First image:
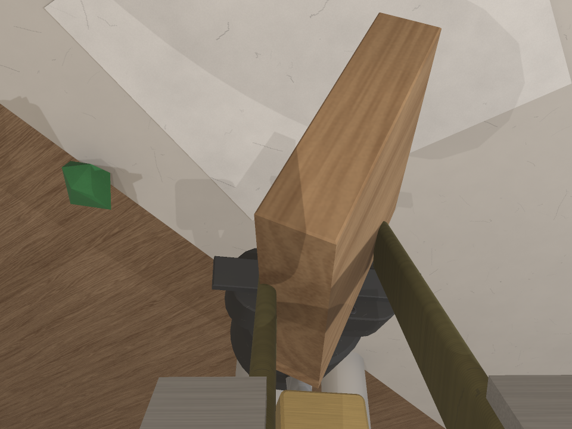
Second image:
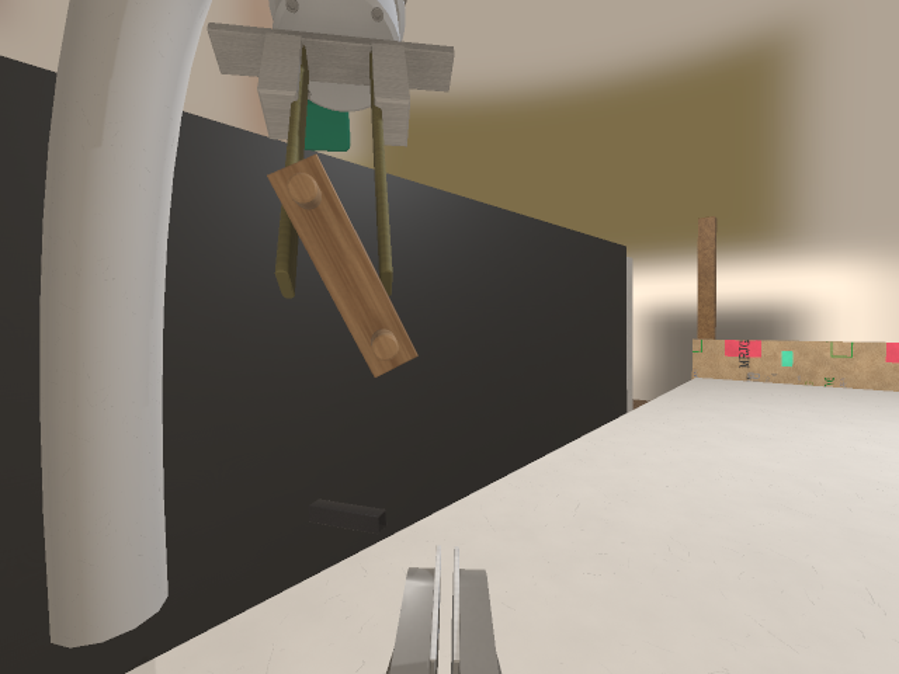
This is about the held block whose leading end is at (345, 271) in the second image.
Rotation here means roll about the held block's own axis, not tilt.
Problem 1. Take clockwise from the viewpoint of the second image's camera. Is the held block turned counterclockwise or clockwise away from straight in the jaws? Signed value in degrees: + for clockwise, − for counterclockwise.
-25
